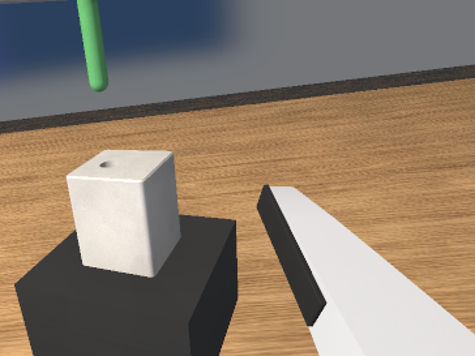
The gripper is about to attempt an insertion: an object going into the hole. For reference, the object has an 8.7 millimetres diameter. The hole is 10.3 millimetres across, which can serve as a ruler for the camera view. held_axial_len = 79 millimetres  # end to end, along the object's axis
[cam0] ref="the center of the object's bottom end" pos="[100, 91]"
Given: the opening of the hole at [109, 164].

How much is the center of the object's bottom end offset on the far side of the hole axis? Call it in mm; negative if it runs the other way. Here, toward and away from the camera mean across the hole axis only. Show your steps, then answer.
Lower end at [100, 91], hole at [109, 164]
Gap along the axis ≈ 35.5 mm
Pushed straight in, it lands at [111, 164]
Its miss has a component of 0.1 px towards the camera
Scale that way ≈ 0.65 px/mm
Offset = 0.1 / 0.65 = 0.2 mm
=> -0.2
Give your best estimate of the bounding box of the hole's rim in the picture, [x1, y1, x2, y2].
[99, 160, 120, 167]
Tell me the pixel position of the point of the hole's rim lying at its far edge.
[109, 160]
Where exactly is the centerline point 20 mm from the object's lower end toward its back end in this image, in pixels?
[93, 46]
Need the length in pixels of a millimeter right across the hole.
2.0
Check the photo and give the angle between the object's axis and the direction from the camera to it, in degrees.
81°
